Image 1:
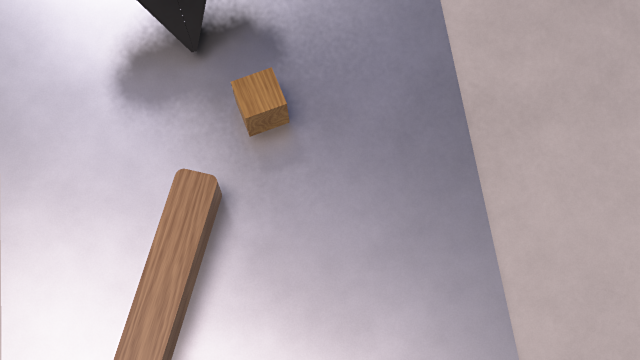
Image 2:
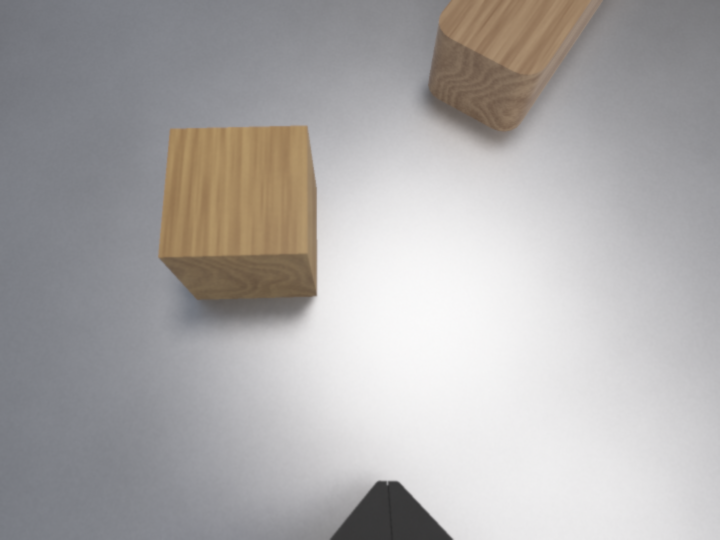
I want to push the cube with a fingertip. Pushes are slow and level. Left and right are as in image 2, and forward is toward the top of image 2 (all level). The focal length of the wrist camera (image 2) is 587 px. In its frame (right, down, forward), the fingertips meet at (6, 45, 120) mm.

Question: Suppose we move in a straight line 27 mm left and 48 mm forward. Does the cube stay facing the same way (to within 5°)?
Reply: Yes.
